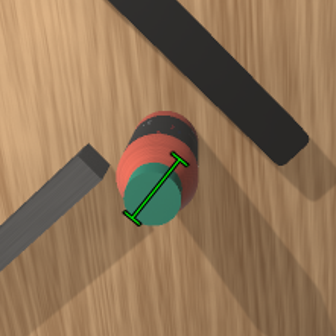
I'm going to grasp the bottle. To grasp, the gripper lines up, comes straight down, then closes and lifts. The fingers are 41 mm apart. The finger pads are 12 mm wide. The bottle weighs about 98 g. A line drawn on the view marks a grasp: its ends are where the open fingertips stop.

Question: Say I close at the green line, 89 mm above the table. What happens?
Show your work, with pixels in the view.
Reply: Open fingertips: [132, 218] and [179, 159]
Way in: clear.
The fingers overlap it by 17 mm from their tips.
Width at the pads: 27 mm
Once gripped, the pads press on it head-on.
Weight: about 98 g
Center of mass: [160, 163], 1 mm horizontally from the middle of where it's gripped
The pads can hold that.
Answer: It's held firmly, and lifts cleanly.
